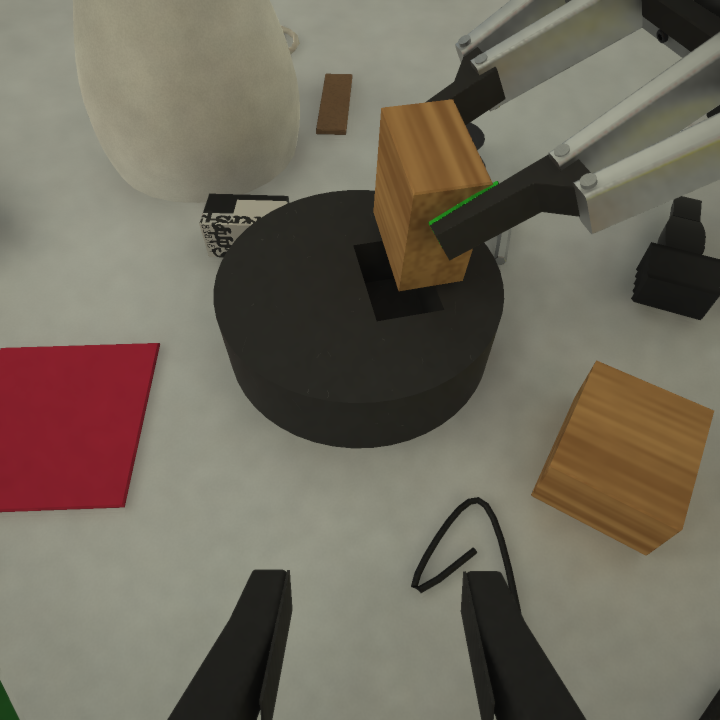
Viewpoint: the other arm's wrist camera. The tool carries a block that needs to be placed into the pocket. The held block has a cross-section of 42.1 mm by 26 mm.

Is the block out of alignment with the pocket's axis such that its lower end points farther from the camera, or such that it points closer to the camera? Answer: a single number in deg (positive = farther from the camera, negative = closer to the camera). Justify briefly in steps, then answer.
Lower end at (416, 246)
50 mm back along its center line: (434, 144)
If it were straight, that would be at (428, 133)
The difference has a component of 9.6 px closer to the camera
At about 1.72 px/mm, that's 9.6 / 1.72 = 5.6 mm
Its upper end leans asin(5.6 / 50) = 6° that way, so its lower end points farther from the camera
Answer: 6
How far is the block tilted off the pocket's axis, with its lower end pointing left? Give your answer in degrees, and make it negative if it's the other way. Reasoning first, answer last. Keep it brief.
Lower end at (416, 246)
50 mm back along its center line: (434, 144)
If it were straight, that would be at (428, 133)
The difference has a component of 7.0 px right
At about 3.02 px/mm, that's 7.0 / 3.02 = 2.3 mm
Its upper end leans asin(2.3 / 50) = 3° that way, so its lower end points left
Answer: 3
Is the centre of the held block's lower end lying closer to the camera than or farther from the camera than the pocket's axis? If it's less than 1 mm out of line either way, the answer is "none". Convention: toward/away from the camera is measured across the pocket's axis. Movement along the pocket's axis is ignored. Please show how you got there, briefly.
Lower end at (416, 246), pocket at (396, 276)
Gap along the axis ≈ 4.9 mm
Pushed straight in, it lands at (415, 255)
Its miss has a component of 22.5 px farther from the camera
Scale that way ≈ 1.73 px/mm
Offset = 22.5 / 1.73 = 13.0 mm
Answer: Farther
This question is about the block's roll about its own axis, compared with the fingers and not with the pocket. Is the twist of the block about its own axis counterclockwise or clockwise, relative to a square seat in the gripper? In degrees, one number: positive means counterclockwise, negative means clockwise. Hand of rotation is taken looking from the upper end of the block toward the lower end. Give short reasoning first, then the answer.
Across its lower end, its midline runs from (386, 250) to (445, 241)
Square in the fingers, that would run from (387, 252) to (444, 240)
So it's rolled about 4° clockwise
Answer: -4
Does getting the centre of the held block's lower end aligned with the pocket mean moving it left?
Yes
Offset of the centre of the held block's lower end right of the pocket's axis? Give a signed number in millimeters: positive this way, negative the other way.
6.8
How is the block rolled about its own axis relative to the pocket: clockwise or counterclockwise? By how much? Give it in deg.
0°
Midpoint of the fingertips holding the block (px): (412, 194)
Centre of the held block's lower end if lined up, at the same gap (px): (397, 267)
